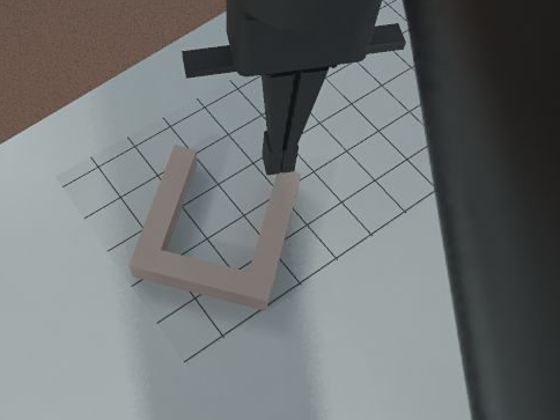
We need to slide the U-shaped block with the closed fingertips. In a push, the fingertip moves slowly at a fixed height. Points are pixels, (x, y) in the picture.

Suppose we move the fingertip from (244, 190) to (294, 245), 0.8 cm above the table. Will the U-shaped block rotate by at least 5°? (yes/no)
yes
